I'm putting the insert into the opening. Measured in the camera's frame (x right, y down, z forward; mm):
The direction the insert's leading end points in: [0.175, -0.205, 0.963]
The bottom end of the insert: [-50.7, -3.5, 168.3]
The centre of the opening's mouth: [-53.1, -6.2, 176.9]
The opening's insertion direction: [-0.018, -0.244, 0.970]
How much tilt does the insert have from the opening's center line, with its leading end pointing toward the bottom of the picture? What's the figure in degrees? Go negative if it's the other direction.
2
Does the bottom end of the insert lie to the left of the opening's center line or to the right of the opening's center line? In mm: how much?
Right, 2 mm
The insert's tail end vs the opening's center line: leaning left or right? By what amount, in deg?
Left, 11 deg
